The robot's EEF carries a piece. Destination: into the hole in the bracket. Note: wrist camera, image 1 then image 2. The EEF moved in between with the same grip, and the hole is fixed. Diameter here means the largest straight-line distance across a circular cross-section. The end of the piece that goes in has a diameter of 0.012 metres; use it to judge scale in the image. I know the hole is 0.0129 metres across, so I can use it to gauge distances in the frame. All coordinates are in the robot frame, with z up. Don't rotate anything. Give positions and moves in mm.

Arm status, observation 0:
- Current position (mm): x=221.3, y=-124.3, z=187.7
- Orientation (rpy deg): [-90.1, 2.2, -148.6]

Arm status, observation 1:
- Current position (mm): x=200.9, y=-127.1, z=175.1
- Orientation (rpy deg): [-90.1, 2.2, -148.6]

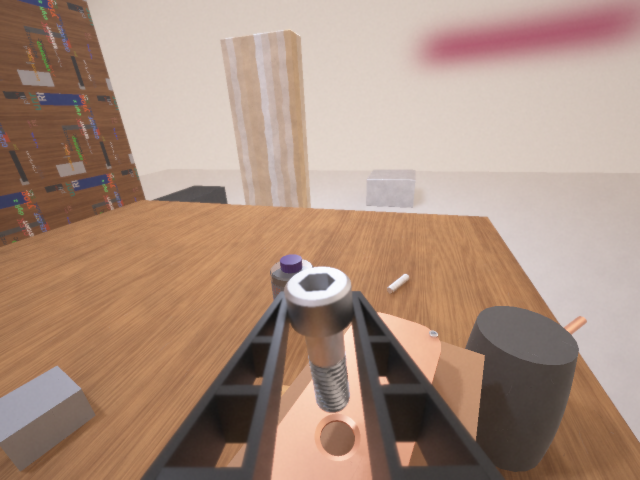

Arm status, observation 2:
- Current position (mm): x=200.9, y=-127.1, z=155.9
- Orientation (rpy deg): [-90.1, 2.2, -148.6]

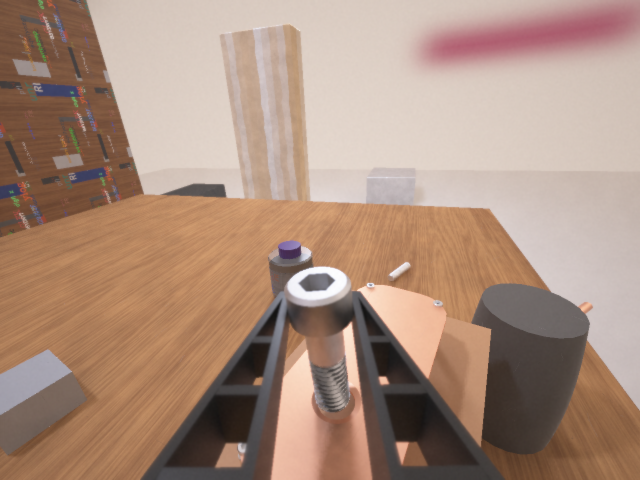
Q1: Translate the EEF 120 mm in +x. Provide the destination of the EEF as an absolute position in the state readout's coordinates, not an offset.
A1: x=320.9, y=-127.1, z=155.9
